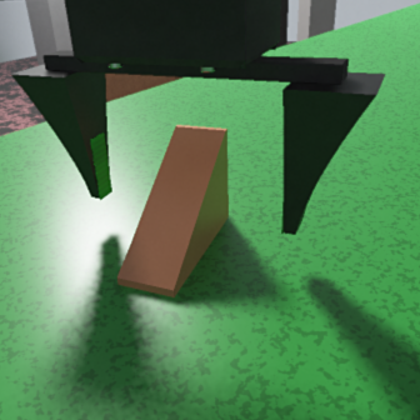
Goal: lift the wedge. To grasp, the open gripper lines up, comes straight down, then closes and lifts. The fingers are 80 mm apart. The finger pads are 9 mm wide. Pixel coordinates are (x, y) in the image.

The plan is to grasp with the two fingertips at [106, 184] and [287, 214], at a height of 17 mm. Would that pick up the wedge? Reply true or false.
true
